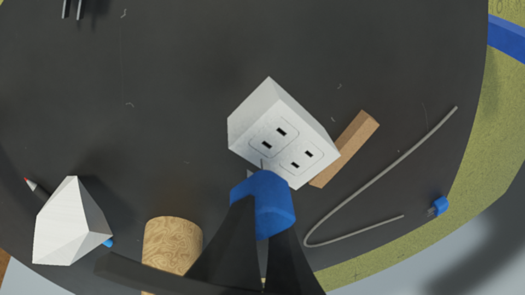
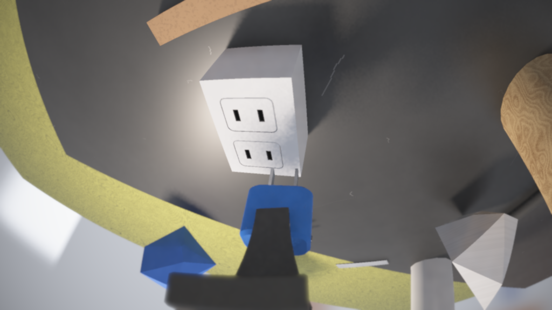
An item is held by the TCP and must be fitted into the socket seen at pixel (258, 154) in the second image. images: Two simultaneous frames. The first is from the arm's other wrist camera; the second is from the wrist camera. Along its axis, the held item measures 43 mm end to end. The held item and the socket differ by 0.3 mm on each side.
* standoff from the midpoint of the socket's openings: 10.5 mm
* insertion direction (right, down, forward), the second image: [0.20, -0.73, 0.66]
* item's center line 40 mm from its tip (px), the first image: (262, 223)

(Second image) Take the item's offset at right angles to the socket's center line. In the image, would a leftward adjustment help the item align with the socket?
Yes
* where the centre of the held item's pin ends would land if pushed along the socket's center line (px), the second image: (288, 156)

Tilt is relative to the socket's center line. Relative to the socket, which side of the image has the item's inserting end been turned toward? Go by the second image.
Left

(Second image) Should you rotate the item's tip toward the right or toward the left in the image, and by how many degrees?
Toward the right, 4.4°
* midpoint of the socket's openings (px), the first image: (274, 138)

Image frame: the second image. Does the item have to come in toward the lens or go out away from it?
out

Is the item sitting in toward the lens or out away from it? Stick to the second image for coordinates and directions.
in
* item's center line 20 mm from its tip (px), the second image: (280, 203)
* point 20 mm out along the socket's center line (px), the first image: (280, 159)
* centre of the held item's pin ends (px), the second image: (285, 171)
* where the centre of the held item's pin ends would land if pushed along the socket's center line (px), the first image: (254, 155)
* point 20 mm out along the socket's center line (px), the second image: (249, 182)
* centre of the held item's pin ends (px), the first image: (256, 166)
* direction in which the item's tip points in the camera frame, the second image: [0.12, -0.73, 0.67]

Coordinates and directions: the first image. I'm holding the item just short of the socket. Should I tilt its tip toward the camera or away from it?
Away from the camera.

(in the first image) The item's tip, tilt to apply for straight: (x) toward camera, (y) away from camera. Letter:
y
